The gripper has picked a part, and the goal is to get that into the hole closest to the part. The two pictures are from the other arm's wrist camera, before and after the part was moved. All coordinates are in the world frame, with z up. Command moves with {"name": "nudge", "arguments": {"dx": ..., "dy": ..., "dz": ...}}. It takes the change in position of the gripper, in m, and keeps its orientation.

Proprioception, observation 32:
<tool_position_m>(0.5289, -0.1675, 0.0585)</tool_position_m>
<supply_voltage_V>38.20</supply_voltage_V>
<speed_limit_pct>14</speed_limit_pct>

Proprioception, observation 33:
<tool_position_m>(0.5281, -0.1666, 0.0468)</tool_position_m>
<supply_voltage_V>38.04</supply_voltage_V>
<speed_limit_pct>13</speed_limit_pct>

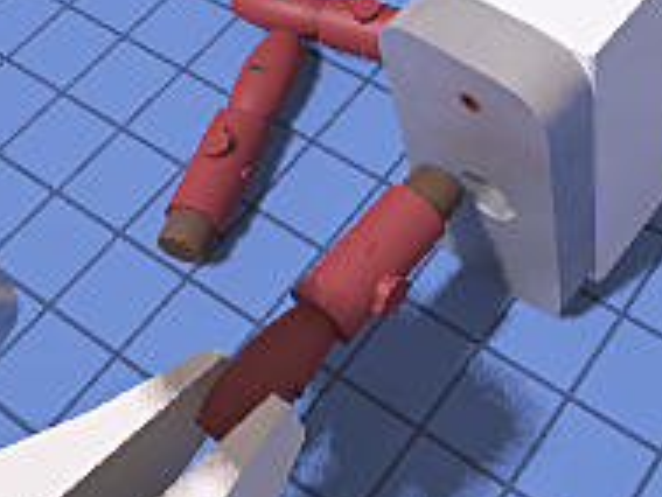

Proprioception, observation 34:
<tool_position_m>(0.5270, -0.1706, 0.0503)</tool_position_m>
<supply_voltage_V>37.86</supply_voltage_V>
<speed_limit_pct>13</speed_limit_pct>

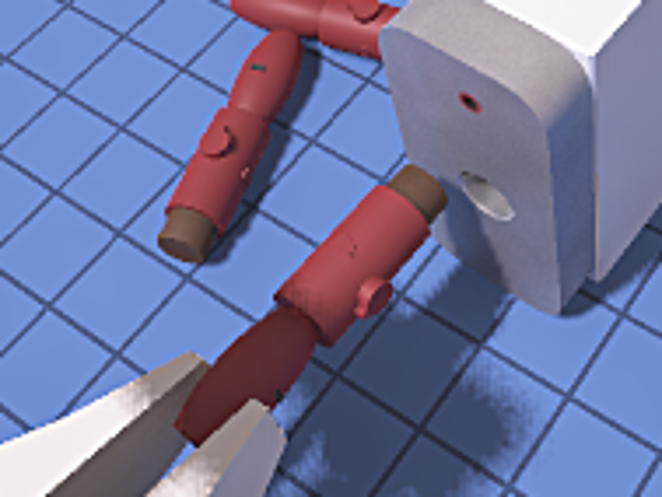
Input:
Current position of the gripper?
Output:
(0.5270, -0.1706, 0.0503)
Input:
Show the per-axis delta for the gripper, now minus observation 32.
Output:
(-0.0019, -0.0031, -0.0082)
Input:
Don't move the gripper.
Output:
{"name": "nudge", "arguments": {"dx": 0.0000, "dy": 0.0000, "dz": 0.0000}}
